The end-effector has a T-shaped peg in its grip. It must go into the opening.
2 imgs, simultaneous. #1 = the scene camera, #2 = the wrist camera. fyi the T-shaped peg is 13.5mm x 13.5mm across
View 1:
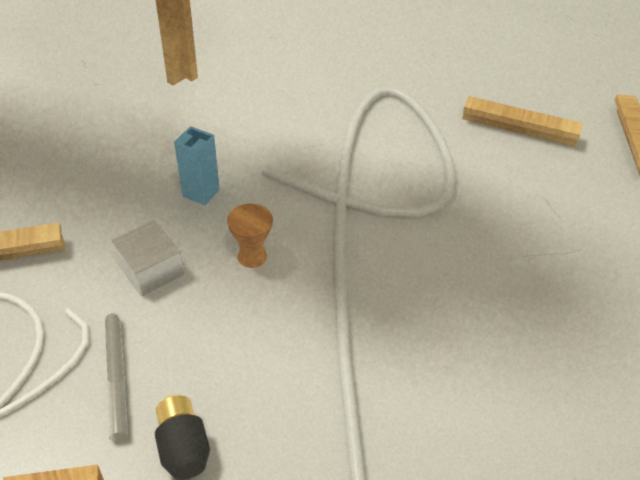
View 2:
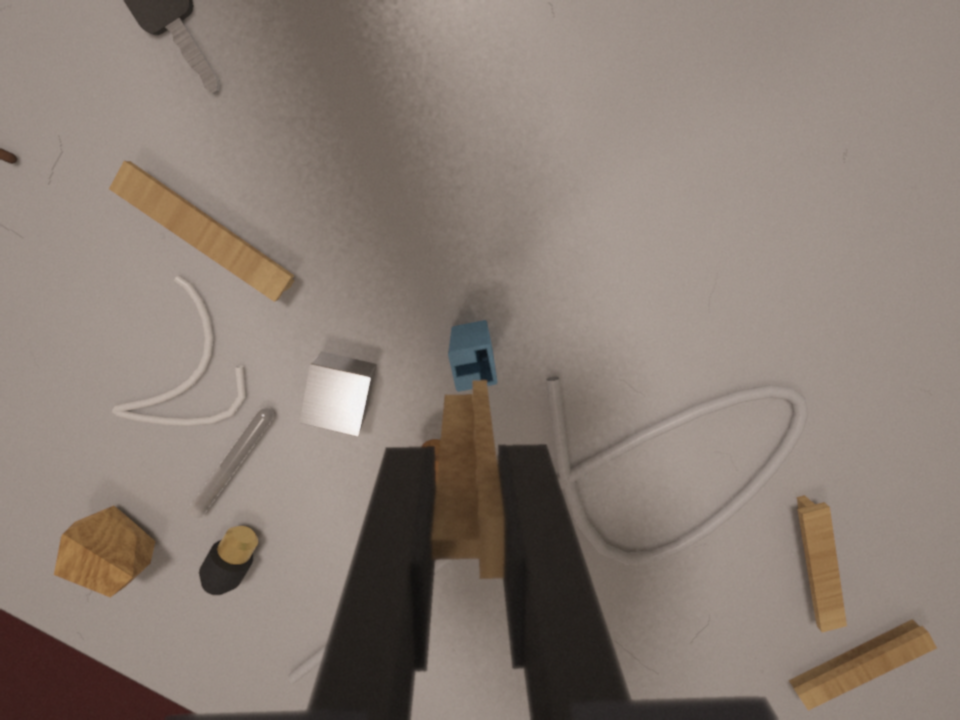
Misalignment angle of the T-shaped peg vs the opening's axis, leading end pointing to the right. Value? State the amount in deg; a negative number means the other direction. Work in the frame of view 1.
0
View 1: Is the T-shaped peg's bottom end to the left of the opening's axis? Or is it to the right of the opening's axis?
left
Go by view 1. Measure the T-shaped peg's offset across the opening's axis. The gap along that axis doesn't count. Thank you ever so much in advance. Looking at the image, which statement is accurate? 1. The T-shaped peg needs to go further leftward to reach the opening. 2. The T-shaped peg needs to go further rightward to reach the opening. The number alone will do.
2
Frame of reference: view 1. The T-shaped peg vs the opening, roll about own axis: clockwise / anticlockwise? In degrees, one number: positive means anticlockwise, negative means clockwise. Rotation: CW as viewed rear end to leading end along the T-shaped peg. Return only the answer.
-11
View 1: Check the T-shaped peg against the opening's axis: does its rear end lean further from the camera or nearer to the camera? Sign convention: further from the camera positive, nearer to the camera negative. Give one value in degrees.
0
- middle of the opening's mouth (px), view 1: (194, 138)
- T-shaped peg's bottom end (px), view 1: (179, 78)
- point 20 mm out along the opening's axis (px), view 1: (190, 109)
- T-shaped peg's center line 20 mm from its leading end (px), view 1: (175, 44)
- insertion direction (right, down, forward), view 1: [-0.02, 0.68, 0.73]
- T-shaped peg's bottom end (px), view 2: (465, 400)
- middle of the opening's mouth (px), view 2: (473, 368)
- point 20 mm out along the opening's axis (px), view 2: (473, 385)
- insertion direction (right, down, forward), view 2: [-0.02, -0.30, 0.95]
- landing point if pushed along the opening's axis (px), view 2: (466, 362)
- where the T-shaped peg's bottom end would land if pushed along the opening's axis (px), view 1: (187, 139)
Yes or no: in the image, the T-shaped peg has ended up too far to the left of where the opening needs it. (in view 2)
Yes
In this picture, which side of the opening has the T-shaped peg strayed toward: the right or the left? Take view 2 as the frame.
It has strayed toward the left.
